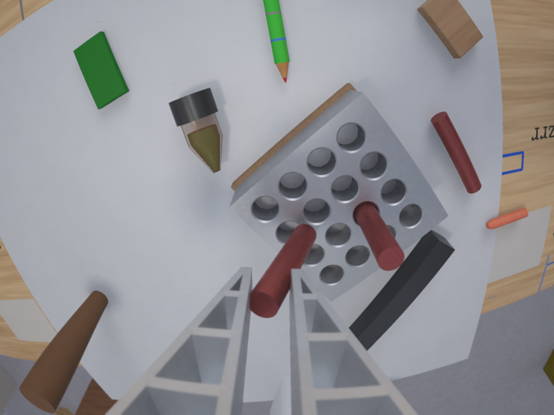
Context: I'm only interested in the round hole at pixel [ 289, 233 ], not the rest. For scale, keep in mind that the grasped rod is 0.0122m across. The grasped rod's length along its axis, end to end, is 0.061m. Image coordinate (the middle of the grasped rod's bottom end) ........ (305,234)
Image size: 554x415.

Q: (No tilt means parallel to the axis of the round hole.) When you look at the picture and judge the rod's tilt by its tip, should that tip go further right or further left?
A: The tip should go further left.
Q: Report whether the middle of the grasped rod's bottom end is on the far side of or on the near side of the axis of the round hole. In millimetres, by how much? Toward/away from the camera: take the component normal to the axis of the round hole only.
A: 3 mm to the near side
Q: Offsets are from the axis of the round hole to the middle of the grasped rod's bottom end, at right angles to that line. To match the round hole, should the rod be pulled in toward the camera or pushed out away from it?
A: Pushed out
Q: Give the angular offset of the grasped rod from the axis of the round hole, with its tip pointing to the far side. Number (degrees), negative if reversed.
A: +5
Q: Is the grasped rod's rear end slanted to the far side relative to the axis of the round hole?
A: no
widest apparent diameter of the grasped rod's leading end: 23 px
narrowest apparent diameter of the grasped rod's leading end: 20 px
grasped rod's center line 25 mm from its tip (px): (291,257)
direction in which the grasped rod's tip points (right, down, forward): [0.33, -0.35, 0.88]
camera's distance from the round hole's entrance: 17.4 cm
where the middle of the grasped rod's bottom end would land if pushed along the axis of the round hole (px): (304,227)
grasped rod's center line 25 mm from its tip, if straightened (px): (309,260)
